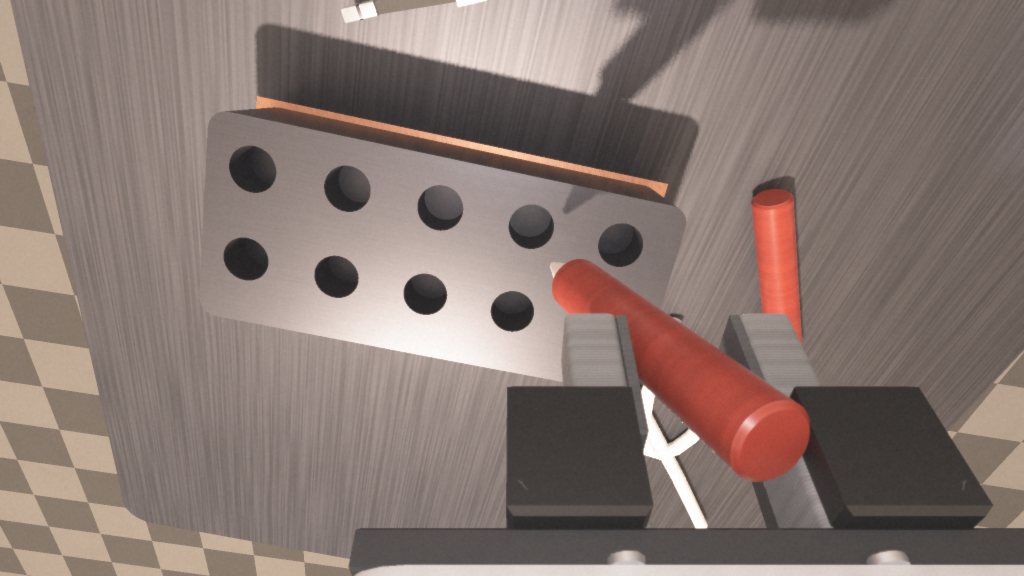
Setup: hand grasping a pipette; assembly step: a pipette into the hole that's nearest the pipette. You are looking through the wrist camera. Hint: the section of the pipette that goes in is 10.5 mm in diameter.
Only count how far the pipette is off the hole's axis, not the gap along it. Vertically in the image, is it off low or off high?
Low
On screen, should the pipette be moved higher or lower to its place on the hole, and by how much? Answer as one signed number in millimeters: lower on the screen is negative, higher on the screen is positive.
+7.5 mm
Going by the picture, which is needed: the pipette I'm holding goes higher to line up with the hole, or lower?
higher
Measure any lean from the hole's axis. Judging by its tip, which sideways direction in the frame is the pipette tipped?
Left
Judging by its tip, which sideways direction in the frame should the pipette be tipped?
Right
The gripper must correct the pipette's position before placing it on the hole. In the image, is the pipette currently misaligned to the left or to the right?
To the right
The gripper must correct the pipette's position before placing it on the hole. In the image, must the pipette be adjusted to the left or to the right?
To the left
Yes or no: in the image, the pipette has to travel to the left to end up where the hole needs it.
Yes
